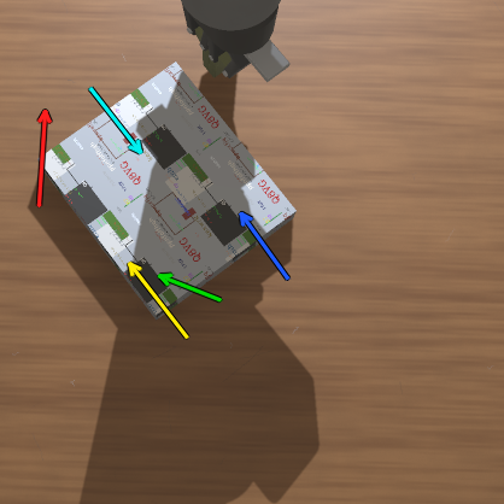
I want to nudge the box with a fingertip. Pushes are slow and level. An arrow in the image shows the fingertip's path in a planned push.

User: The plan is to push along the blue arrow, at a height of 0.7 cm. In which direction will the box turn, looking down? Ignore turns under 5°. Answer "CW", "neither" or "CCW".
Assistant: CCW
